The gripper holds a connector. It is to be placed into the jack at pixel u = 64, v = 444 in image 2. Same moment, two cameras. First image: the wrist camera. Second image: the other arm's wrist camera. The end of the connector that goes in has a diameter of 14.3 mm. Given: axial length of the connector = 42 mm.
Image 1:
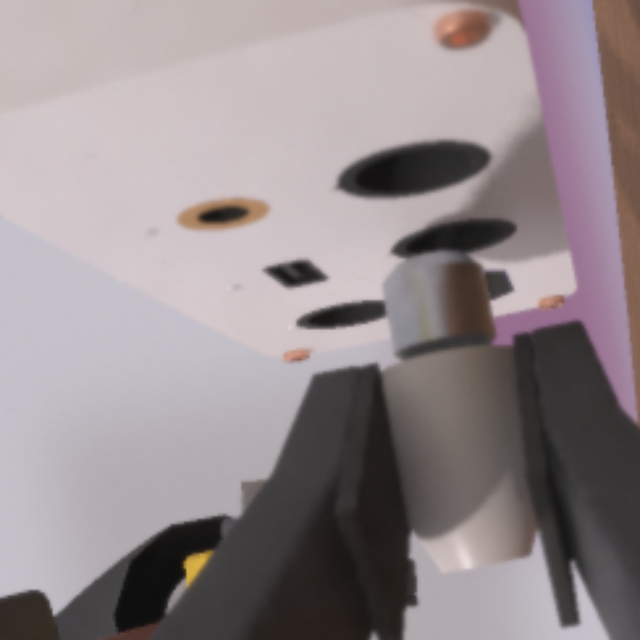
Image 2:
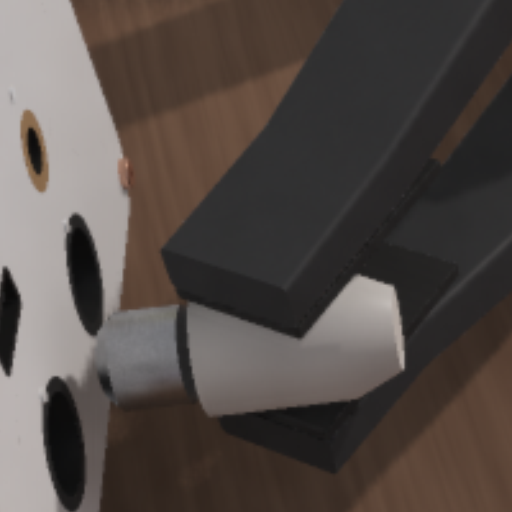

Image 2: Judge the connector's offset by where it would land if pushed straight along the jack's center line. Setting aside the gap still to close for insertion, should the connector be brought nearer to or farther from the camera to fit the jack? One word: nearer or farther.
nearer
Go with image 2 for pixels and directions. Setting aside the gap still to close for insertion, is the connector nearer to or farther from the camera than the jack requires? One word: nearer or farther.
farther
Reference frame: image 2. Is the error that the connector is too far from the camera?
Yes
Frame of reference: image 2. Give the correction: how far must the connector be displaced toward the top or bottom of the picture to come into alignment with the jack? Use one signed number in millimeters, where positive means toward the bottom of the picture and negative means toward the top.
+10 mm
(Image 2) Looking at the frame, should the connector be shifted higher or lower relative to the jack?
Lower
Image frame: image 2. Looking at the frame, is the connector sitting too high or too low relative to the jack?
Too high
